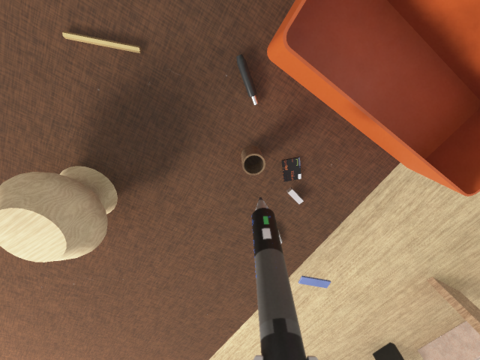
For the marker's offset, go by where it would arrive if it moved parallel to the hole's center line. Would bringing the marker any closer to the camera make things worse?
No
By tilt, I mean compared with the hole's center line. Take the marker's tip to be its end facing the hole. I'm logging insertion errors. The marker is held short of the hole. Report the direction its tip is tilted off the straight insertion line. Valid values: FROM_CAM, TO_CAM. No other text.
TO_CAM
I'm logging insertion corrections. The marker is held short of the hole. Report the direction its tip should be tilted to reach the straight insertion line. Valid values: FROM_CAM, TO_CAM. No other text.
FROM_CAM
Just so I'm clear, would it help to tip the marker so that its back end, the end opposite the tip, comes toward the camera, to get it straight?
Yes
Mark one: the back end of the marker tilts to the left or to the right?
left
